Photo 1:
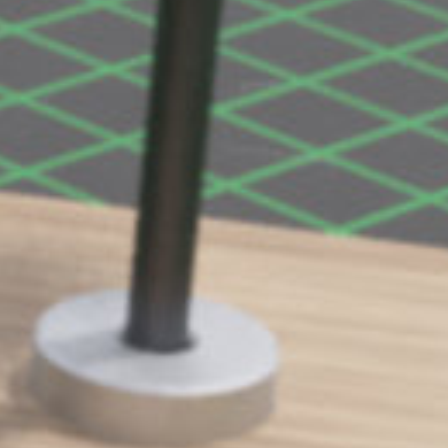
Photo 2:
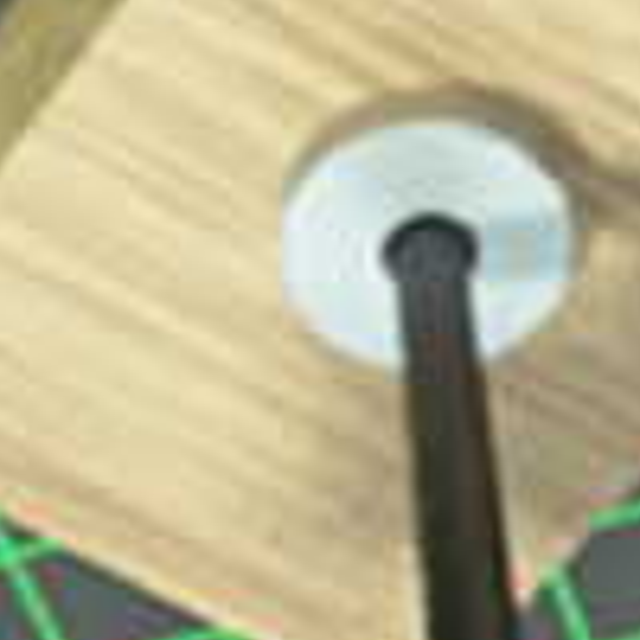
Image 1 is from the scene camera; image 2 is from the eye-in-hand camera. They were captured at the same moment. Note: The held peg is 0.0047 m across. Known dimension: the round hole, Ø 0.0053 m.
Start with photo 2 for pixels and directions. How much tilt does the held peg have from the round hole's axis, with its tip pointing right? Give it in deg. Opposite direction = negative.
0

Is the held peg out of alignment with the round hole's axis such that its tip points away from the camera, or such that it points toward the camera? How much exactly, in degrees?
0 degrees

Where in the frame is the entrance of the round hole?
x=429, y=254

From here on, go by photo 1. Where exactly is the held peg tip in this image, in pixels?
x=156, y=333

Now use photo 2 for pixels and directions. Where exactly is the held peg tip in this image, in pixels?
x=429, y=259

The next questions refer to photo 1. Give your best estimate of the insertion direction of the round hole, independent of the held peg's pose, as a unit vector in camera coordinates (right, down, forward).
[-0.07, 0.91, 0.40]

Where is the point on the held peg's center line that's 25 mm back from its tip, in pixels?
x=189, y=11

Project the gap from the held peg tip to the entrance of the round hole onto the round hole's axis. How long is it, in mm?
0 mm

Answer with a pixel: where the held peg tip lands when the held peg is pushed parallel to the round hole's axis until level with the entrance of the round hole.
x=155, y=335

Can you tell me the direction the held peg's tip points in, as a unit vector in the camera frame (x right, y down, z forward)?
[-0.07, 0.91, 0.41]

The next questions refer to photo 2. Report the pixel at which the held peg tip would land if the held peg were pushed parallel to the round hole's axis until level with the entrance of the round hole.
x=428, y=257

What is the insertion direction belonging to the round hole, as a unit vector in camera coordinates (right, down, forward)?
[-0.05, -0.42, 0.91]

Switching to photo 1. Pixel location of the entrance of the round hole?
x=157, y=337

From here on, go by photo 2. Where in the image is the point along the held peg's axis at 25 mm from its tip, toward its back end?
x=462, y=549

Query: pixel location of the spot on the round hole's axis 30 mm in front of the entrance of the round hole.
x=470, y=616
